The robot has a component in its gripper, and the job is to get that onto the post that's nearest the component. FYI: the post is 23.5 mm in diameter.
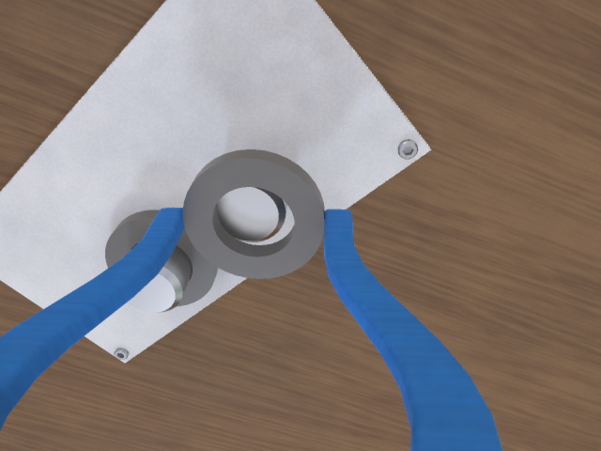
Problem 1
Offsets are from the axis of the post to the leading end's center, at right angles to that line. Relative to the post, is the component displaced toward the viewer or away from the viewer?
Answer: Toward the viewer
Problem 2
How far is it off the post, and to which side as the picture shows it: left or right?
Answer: 2.6 mm to the right
